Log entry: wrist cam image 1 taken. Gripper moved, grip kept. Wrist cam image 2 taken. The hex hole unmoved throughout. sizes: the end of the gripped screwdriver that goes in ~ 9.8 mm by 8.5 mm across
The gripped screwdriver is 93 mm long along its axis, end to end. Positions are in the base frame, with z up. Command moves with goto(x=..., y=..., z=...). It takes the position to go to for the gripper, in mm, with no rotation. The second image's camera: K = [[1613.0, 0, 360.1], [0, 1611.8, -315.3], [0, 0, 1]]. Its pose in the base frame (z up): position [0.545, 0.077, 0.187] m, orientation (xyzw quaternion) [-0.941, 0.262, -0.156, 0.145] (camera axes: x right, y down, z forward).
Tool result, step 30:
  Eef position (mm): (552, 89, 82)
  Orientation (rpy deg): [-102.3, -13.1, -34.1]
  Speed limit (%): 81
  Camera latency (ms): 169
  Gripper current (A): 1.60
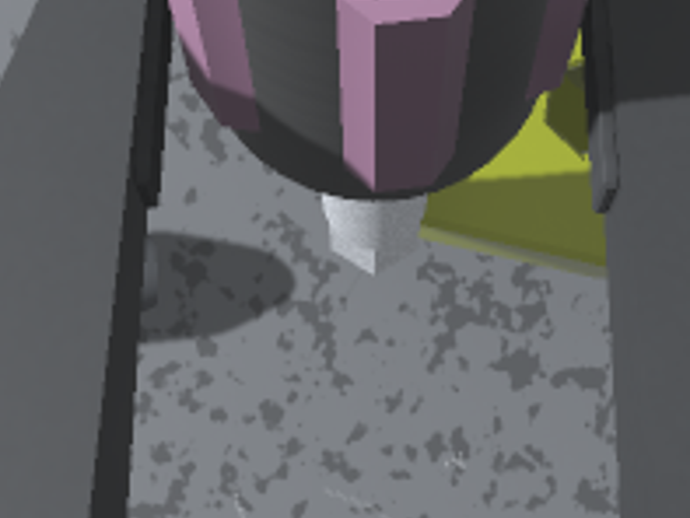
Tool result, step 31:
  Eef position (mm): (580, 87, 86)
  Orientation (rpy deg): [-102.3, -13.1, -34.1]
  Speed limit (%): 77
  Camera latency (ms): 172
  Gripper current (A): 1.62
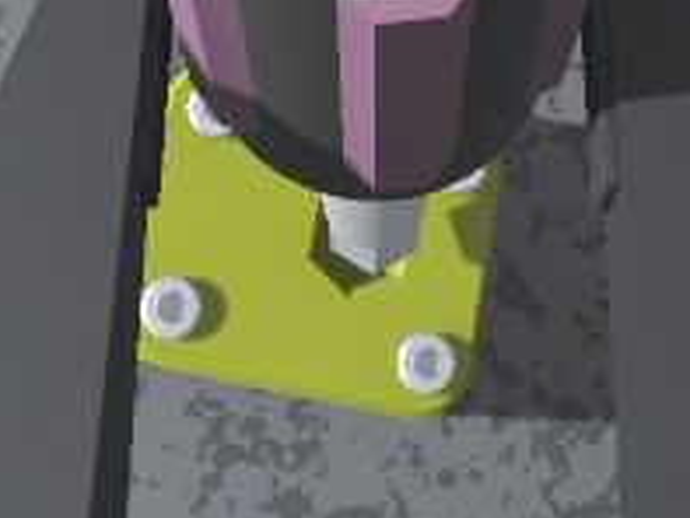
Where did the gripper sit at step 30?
(552, 89, 82)
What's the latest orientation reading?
[-102.3, -13.1, -34.1]
